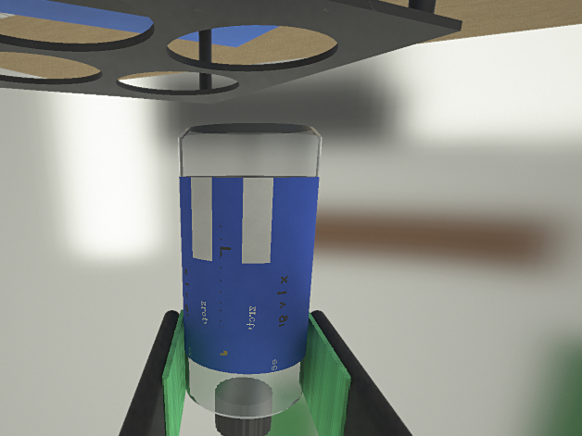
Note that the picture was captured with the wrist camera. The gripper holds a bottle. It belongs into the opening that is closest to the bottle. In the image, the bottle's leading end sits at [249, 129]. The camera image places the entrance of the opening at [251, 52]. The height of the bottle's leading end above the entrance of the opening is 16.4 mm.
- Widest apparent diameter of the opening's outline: 172 px
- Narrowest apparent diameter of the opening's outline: 46 px
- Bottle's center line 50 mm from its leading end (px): [245, 323]
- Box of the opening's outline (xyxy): [166, 25, 338, 71]
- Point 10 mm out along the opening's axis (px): [249, 100]
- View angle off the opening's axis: 77.1°
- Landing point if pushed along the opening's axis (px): [251, 50]
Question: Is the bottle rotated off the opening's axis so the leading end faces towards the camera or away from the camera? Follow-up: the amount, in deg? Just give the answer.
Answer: 0.0°
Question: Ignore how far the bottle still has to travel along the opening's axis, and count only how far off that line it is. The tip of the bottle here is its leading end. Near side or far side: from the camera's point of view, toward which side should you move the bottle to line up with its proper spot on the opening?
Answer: Far side
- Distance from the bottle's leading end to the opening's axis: 1.7 mm
